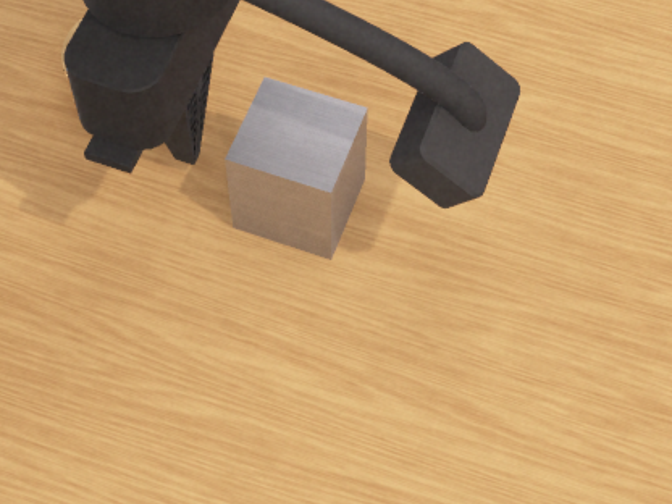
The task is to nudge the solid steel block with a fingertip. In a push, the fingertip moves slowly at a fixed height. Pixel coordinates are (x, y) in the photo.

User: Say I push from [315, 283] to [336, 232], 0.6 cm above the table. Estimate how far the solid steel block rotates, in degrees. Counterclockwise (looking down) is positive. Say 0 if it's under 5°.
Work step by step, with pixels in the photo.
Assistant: In the photo, it goes mostly up.
The center of mass is at [298, 169]. Projected to the push's height, it's at [299, 196].
The push's line passes right of the center of mass.
Pushing up, right of the center of mass, turns it counterclockwise.
Answer: 27
